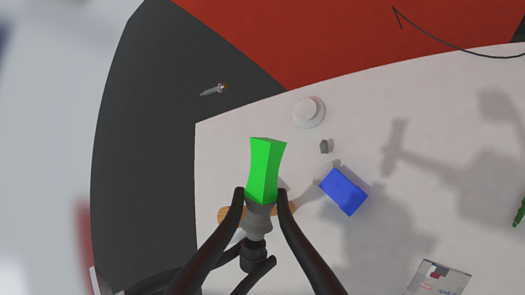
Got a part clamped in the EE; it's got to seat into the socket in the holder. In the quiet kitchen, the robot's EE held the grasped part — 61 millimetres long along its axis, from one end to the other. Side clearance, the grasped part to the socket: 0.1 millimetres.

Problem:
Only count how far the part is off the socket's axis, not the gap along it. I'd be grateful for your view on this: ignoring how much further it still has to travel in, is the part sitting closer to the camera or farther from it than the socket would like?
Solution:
closer
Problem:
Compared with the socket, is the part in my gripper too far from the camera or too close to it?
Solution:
It's too close to the camera.
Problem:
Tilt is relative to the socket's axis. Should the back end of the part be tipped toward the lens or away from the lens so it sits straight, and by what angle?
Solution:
Toward the lens, 9°
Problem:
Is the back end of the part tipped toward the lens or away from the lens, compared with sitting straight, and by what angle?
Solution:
Away from the lens, 9°
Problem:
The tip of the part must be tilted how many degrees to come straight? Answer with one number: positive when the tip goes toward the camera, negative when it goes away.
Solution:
-9°
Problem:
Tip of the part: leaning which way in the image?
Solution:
Left
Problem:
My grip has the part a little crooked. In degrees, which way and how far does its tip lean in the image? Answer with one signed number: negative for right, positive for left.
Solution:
4°
